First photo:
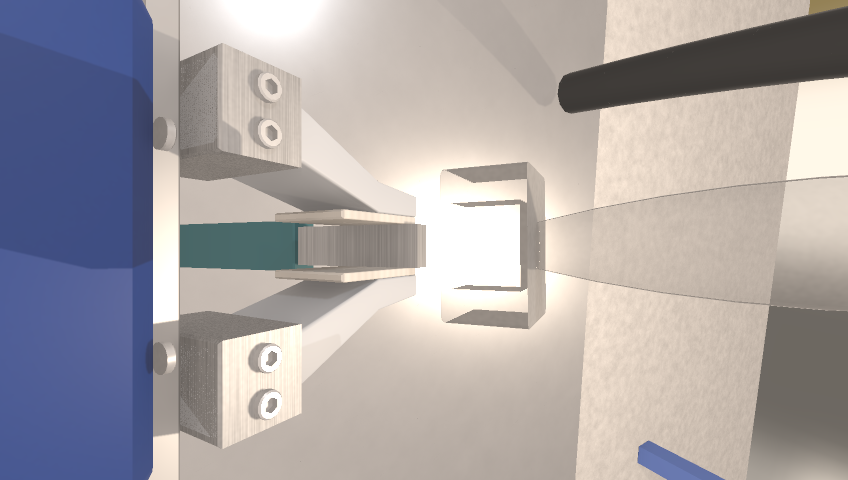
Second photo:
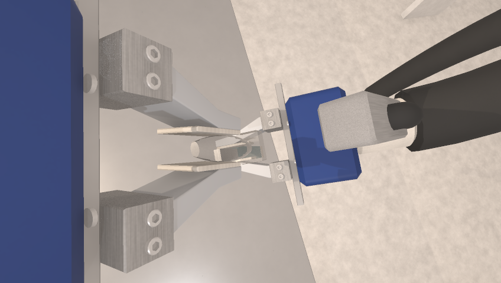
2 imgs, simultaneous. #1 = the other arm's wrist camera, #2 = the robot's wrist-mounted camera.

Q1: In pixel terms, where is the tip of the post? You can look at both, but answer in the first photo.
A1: (422, 245)

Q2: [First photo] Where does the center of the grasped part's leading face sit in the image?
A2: (458, 246)

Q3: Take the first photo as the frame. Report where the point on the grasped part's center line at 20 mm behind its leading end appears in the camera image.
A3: (593, 245)

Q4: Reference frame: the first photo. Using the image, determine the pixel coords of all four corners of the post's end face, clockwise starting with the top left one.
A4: (417, 223), (426, 224), (426, 266), (417, 268)

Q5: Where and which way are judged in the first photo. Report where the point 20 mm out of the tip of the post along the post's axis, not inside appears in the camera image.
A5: (489, 245)

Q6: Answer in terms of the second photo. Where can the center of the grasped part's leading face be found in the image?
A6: (254, 147)

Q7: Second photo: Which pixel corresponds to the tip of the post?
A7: (217, 156)

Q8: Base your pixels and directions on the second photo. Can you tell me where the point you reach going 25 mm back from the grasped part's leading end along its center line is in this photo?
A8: (242, 147)

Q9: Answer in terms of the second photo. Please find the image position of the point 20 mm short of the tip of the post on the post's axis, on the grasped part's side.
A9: (207, 156)

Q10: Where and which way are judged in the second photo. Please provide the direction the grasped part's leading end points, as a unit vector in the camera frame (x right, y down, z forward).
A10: [0.32, 0.00, 0.95]

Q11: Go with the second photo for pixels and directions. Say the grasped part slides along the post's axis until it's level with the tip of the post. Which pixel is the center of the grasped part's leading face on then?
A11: (263, 147)

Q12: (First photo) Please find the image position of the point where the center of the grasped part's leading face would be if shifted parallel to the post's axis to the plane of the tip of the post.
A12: (322, 246)

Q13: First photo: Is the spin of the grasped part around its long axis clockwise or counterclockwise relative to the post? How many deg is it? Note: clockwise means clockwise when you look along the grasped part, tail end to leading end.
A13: 0°

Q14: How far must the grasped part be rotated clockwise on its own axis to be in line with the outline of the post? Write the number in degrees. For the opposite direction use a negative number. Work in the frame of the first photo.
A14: 0

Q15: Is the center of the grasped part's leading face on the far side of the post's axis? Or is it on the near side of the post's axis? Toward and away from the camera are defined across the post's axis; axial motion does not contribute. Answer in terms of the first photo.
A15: near side

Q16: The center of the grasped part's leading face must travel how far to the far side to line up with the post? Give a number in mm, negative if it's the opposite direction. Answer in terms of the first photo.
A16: 45

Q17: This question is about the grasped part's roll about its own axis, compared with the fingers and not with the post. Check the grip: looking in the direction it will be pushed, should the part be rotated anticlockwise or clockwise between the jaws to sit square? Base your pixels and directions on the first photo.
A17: It should be rotated clockwise between the jaws.

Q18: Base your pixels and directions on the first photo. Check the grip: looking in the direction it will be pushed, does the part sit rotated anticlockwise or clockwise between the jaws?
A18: It sits rotated anticlockwise between the jaws.

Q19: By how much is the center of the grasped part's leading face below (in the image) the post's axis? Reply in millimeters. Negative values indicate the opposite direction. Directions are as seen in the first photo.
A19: 0

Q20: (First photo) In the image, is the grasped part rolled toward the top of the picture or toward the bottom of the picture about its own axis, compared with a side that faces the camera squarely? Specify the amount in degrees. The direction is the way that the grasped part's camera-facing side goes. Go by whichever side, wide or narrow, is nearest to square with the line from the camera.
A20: 0°

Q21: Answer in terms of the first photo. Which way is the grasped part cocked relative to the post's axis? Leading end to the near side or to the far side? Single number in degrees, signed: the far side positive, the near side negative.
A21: 0
